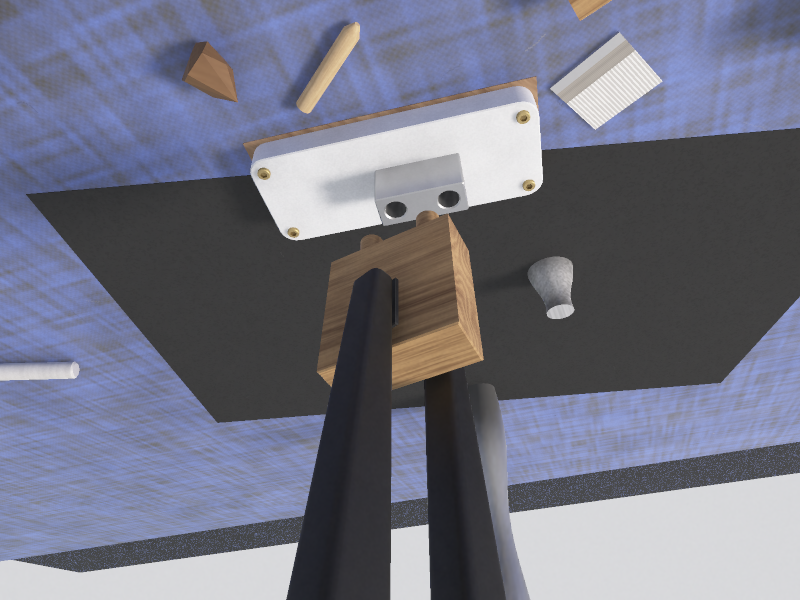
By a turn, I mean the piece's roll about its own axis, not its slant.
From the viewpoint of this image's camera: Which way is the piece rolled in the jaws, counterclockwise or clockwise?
Clockwise

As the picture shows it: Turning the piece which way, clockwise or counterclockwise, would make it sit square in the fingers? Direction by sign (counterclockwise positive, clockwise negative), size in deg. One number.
15

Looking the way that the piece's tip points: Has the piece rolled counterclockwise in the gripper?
No

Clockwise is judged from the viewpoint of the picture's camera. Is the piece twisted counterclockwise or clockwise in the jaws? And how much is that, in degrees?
Clockwise, 15°
